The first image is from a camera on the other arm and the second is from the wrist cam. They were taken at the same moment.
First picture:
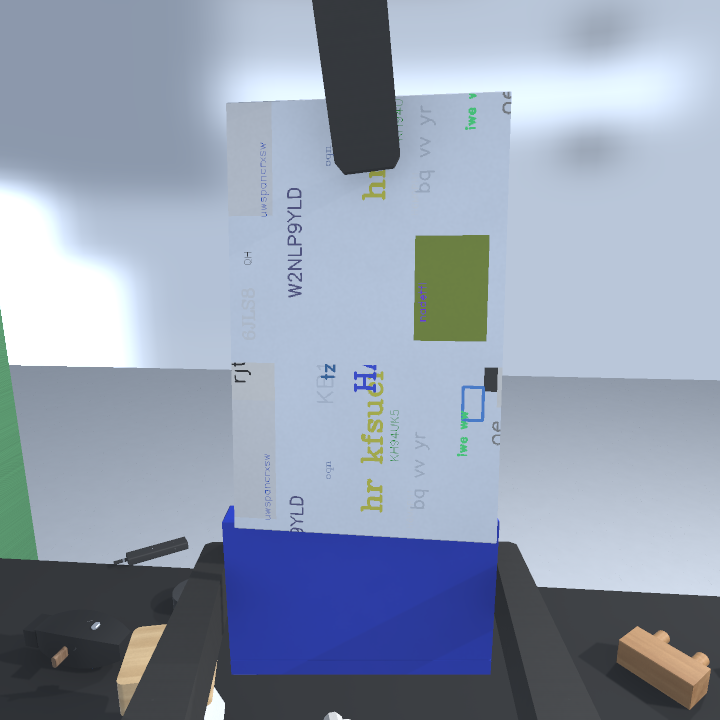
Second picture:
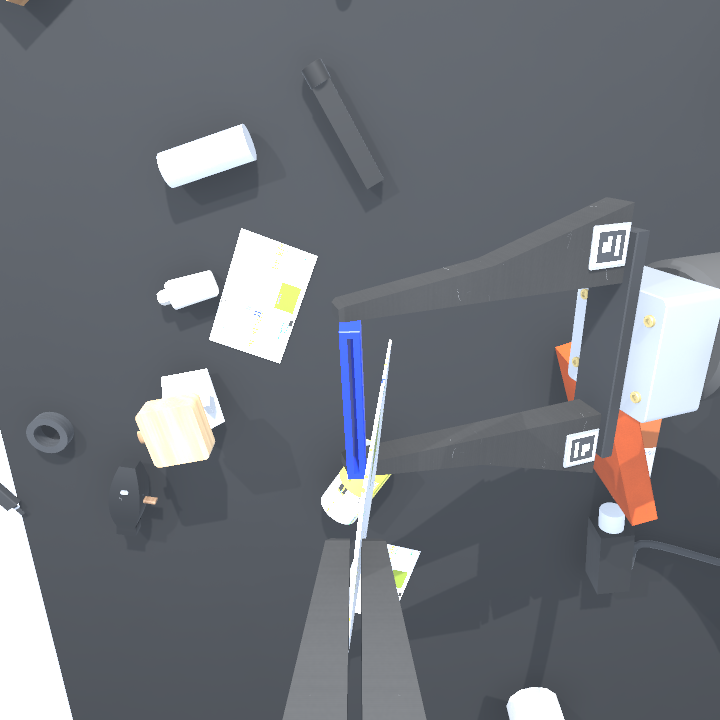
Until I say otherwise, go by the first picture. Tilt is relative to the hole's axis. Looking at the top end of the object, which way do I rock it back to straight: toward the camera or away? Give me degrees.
Toward the camera, 7°
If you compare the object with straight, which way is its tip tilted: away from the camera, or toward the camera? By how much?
Toward the camera, 7 degrees
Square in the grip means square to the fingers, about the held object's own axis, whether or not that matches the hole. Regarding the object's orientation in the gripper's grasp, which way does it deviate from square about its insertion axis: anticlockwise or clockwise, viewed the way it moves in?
Clockwise
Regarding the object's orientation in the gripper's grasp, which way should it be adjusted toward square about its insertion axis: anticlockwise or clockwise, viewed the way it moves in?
Anticlockwise
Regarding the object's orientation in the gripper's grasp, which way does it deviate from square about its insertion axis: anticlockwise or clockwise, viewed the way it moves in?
Clockwise
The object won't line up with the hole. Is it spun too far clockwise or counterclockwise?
It's spun 7° too far clockwise.
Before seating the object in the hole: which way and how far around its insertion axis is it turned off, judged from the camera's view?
clockwise 7°
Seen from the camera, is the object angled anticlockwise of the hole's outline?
No
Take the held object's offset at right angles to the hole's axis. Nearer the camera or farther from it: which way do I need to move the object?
Farther from it.
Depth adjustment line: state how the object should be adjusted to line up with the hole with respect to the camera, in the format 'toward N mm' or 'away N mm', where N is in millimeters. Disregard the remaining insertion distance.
away 10.3 mm
